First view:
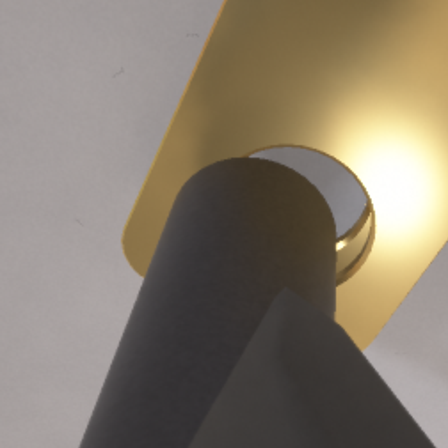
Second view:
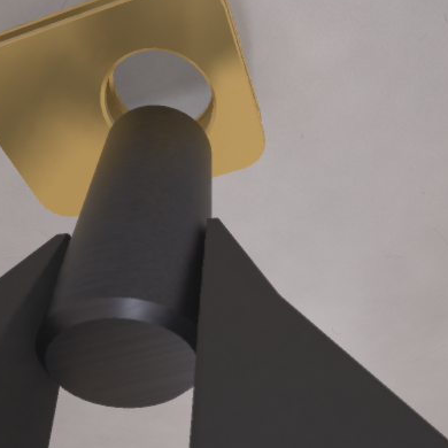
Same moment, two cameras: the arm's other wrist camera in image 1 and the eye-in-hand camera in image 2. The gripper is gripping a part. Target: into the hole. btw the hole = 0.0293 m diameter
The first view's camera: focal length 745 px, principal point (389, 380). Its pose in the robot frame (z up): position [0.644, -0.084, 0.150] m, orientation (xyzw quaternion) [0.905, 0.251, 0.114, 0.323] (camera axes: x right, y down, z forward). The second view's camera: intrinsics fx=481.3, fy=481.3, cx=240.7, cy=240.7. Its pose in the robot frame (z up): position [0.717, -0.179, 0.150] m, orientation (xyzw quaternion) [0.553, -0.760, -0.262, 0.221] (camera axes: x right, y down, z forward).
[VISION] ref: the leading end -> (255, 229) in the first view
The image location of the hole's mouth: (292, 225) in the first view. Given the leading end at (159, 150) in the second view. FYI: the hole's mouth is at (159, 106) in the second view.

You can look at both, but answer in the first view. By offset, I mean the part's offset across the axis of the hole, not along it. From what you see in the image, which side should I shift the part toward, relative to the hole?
The right

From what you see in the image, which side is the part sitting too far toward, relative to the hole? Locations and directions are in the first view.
The left

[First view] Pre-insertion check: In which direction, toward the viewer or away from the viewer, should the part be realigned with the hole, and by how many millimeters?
Away from the viewer, 4 mm

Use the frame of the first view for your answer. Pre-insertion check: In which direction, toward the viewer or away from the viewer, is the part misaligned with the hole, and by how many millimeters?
Toward the viewer, 4 mm

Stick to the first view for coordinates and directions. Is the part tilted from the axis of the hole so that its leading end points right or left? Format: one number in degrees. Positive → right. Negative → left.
0
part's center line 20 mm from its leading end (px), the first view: (242, 295)
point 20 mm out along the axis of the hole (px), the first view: (285, 284)
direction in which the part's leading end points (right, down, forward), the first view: [-0.05, -0.64, 0.77]
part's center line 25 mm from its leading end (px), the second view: (150, 206)
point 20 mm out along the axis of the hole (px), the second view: (152, 142)
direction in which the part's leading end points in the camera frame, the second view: [-0.05, -0.64, 0.77]
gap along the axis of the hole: 11 mm
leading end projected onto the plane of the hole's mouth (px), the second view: (163, 131)
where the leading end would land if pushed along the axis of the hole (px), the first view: (261, 199)

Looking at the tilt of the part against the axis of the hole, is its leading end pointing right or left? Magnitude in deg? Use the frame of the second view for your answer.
0°

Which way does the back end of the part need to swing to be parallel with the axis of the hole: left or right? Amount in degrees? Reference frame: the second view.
0°

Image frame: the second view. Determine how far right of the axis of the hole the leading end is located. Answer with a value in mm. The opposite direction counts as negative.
2
